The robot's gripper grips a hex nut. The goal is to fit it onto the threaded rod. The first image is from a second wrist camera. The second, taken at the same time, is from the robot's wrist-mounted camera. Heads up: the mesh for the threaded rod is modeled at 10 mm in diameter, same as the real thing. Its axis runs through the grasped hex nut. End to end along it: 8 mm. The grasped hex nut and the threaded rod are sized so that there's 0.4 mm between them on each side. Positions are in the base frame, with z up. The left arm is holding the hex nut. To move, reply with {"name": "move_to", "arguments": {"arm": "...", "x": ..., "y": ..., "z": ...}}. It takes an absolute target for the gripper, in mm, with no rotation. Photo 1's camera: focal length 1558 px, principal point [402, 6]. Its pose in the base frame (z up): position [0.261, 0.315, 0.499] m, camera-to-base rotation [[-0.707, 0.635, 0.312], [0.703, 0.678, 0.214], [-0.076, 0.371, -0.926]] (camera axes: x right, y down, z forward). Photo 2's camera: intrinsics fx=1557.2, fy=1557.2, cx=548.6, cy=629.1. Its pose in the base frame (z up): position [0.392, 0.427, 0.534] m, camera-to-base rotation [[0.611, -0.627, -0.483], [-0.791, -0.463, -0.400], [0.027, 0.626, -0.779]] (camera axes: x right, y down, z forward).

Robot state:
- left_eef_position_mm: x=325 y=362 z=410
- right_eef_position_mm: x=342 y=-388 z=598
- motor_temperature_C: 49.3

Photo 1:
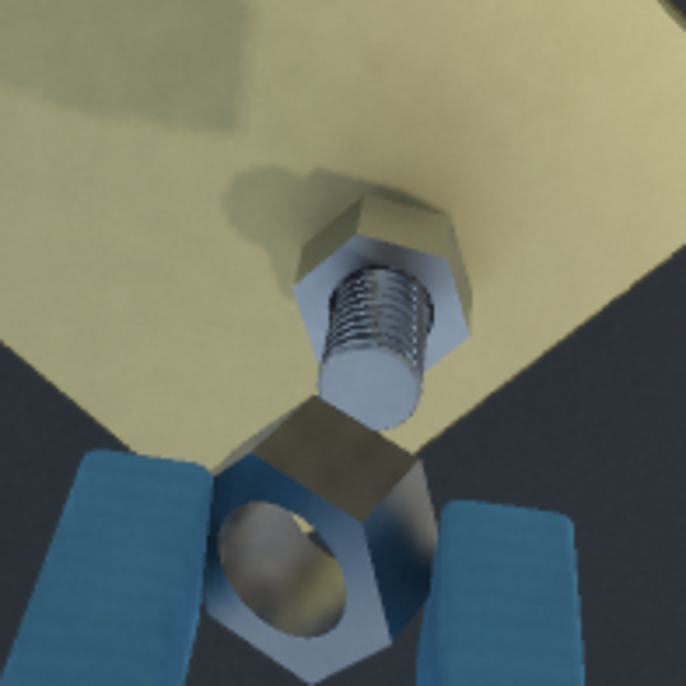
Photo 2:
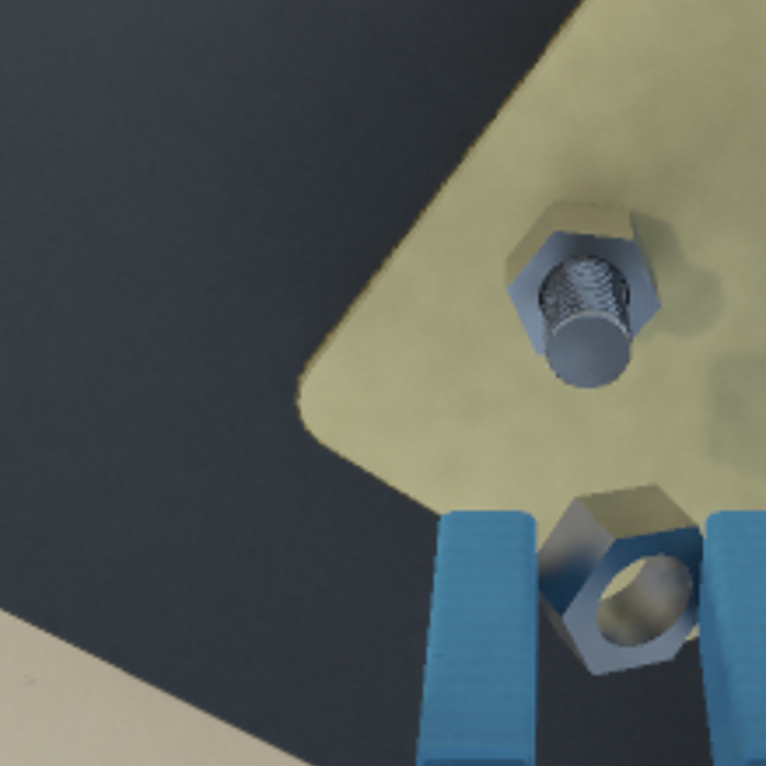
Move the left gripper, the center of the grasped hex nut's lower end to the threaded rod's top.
{"name": "move_to", "arguments": {"arm": "left", "x": 332, "y": 368, "z": 384}}
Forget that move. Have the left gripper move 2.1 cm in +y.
{"name": "move_to", "arguments": {"arm": "left", "x": 325, "y": 383, "z": 410}}
